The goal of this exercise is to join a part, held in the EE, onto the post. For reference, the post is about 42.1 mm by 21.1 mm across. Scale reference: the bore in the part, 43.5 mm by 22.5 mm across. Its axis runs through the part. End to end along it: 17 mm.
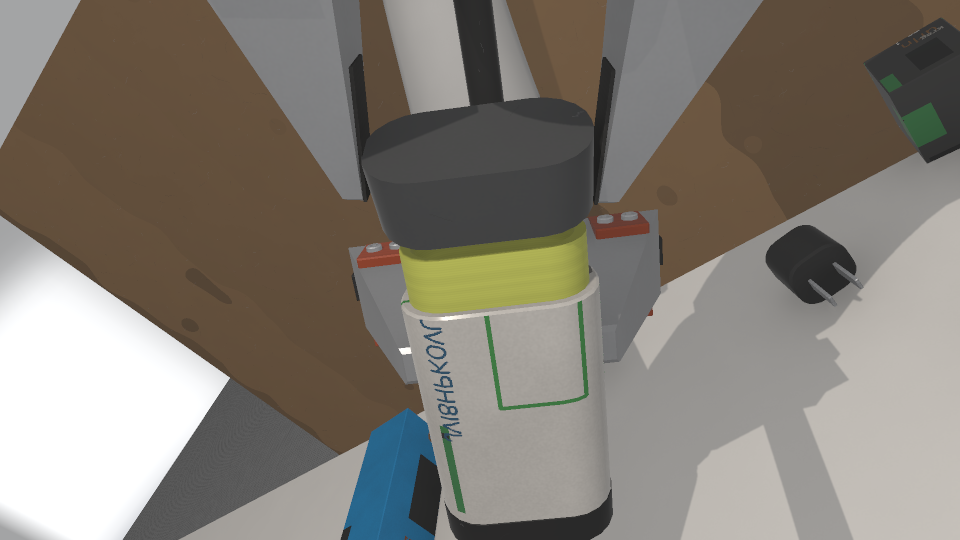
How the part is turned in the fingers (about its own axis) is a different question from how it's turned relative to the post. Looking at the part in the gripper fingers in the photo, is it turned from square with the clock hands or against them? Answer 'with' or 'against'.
against
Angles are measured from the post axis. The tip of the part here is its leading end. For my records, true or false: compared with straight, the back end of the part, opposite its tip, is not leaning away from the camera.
True
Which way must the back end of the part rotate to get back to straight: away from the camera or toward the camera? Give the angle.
Away from the camera, 19°
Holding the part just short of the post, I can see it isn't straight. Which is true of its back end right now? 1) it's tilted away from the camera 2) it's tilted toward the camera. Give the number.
2
